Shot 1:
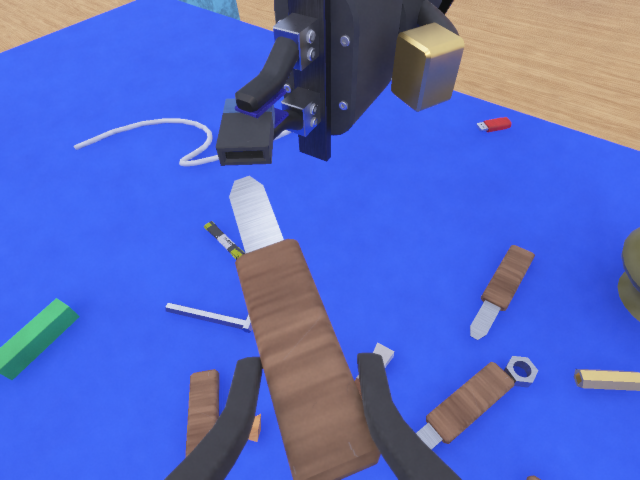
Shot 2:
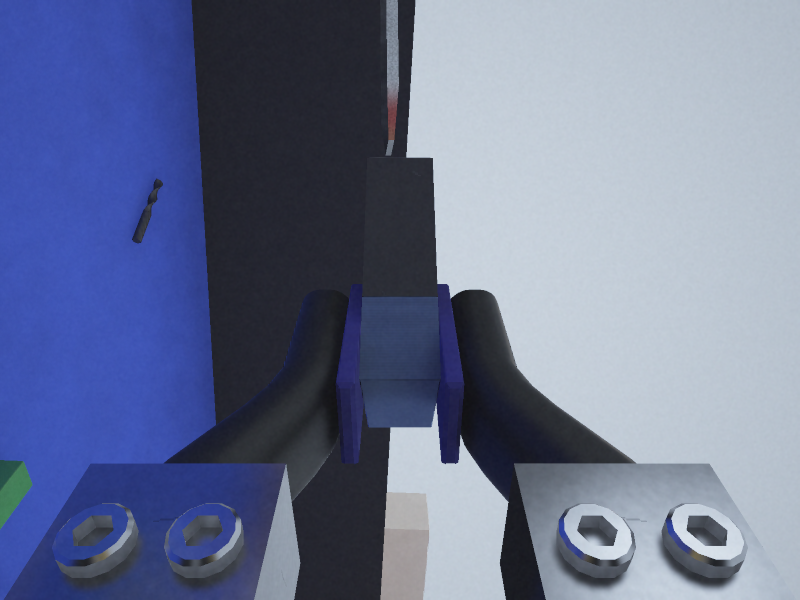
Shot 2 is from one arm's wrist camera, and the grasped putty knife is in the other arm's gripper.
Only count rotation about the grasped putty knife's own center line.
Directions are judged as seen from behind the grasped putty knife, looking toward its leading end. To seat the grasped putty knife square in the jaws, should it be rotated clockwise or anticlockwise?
clockwise
